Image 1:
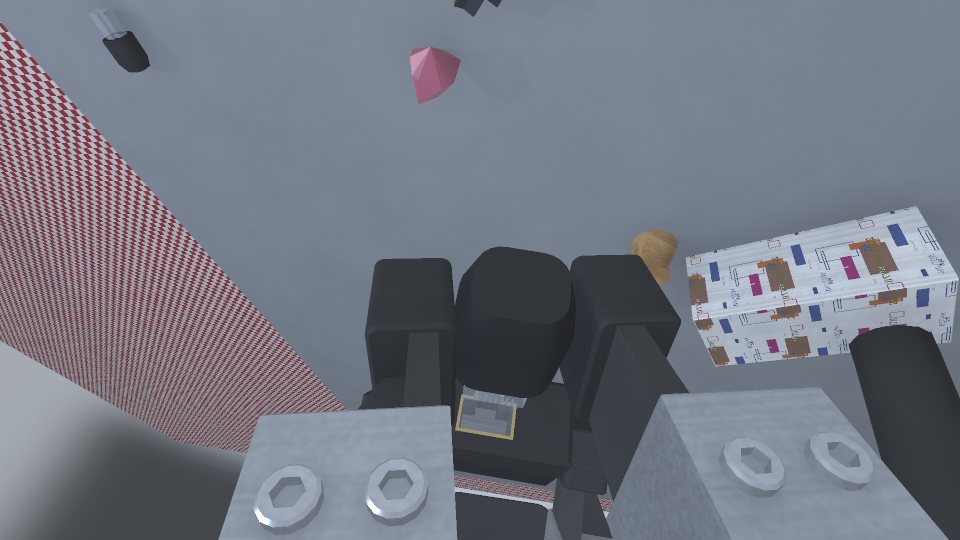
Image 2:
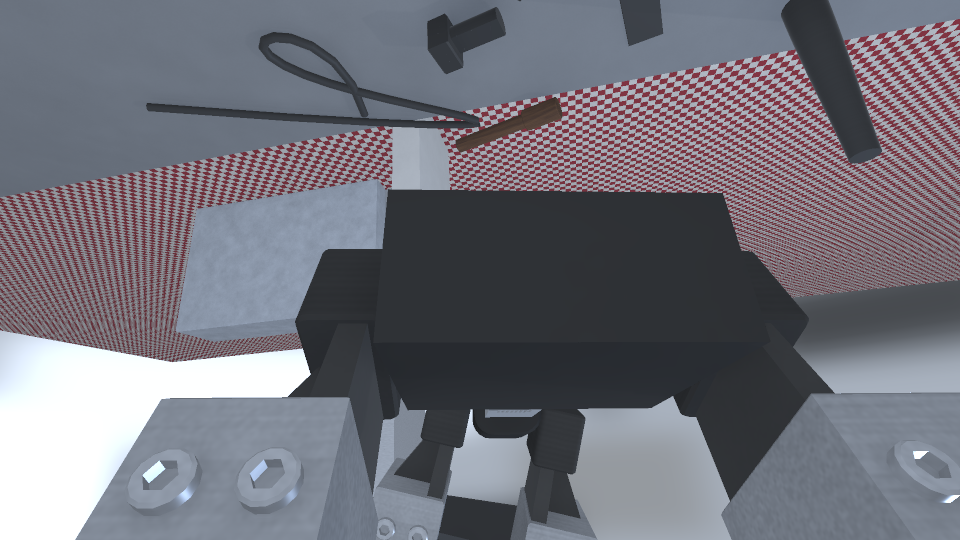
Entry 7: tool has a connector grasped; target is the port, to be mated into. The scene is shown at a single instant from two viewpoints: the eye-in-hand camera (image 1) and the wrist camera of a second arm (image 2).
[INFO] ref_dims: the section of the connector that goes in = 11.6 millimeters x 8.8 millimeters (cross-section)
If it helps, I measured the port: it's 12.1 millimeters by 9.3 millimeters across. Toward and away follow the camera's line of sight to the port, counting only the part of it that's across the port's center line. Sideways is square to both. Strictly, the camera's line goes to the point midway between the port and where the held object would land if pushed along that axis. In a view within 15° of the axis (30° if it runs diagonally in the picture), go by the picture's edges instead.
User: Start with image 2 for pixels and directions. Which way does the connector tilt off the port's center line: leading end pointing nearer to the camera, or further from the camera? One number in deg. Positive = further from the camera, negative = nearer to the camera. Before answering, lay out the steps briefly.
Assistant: Leading end at (514, 394)
30 mm back along its center line: (502, 410)
If it were straight, that would be at (503, 419)
The difference has a component of 6.9 px further from the camera
At about 3.61 px/mm, that's 6.9 / 3.61 = 1.9 mm
Its back end leans asin(1.9 / 30) = 4° that way, so its leading end points nearer to the camera
Answer: -4
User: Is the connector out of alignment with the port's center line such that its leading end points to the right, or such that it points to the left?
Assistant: right
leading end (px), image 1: (494, 387)
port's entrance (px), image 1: (486, 416)
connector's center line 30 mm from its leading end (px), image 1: (515, 307)
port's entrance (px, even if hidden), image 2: (528, 365)
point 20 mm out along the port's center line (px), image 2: (516, 391)
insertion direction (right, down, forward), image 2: [0.04, -0.47, -0.88]
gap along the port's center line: 22.9 mm
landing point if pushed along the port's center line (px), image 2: (528, 365)
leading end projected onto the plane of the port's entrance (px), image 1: (486, 416)
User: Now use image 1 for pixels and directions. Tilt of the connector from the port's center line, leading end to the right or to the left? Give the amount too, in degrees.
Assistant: left, 1 degree
